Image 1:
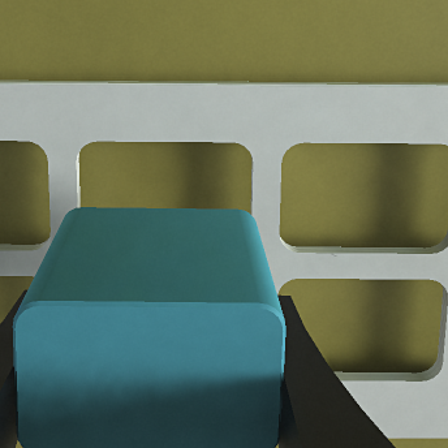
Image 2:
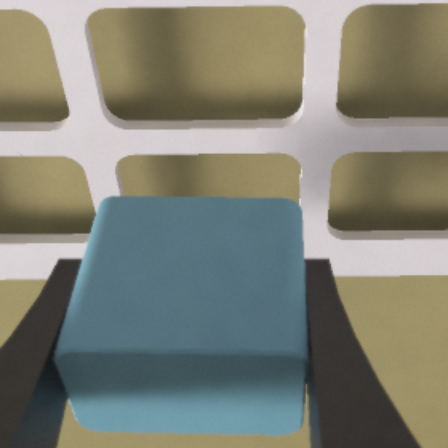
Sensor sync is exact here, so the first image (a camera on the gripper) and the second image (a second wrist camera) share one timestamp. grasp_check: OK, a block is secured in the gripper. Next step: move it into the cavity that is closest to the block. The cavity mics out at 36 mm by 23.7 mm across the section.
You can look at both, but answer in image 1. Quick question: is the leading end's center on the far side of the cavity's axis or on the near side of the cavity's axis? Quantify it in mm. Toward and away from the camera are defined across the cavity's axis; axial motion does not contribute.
5.8 mm to the far side
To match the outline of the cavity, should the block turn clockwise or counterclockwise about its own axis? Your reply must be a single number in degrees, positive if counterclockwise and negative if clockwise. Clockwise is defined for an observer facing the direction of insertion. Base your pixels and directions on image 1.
+1
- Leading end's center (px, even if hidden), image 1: (159, 265)
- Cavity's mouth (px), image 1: (164, 197)
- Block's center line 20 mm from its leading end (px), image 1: (153, 333)
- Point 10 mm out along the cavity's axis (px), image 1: (161, 217)
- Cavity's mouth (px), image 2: (210, 200)
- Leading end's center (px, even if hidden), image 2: (203, 241)
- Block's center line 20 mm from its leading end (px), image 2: (192, 335)
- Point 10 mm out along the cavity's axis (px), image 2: (207, 235)
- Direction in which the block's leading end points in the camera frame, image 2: [0.02, -0.68, 0.73]
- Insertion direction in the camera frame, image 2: [0.00, -0.68, 0.73]
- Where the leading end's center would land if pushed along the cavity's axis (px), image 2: (209, 178)
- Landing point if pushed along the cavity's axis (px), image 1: (164, 224)
